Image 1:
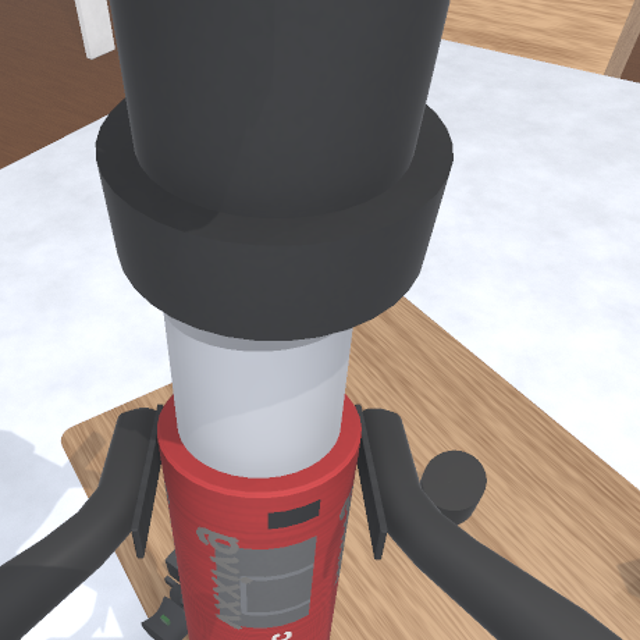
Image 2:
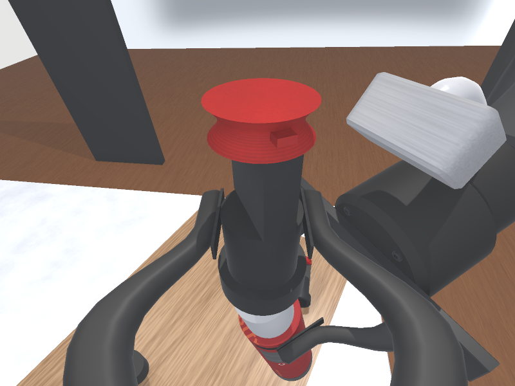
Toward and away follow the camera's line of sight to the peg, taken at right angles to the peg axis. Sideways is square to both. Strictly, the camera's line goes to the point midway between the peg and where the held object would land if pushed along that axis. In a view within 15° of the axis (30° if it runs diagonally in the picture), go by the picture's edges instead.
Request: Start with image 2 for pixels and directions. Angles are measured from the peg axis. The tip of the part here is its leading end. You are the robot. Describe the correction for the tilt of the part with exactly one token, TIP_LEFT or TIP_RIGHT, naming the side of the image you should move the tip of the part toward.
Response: TIP_RIGHT

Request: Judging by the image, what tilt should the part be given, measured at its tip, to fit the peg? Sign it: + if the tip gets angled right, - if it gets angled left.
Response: 13°

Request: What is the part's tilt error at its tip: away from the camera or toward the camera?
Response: The tip is off by 2° toward the camera.

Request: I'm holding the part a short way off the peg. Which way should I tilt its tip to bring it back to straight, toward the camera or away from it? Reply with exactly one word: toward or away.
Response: away

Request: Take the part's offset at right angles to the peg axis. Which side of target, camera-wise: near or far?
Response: Far.

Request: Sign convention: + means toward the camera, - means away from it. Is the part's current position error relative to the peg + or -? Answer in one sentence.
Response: The error is -.

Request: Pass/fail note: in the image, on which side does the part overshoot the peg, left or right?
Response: Right

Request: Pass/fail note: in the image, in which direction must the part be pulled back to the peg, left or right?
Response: Left

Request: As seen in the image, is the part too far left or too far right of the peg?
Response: Too far right
